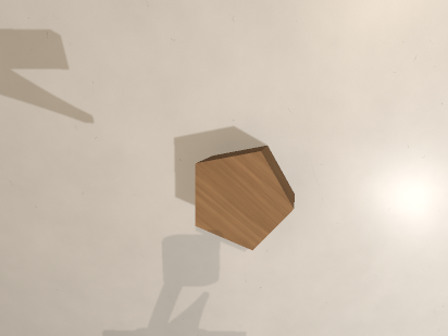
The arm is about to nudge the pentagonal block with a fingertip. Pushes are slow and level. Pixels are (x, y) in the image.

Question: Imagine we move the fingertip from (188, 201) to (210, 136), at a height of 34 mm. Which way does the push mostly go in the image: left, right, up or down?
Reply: up

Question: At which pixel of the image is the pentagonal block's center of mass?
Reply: (244, 194)

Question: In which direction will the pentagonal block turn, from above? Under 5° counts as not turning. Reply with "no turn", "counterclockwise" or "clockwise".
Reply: clockwise
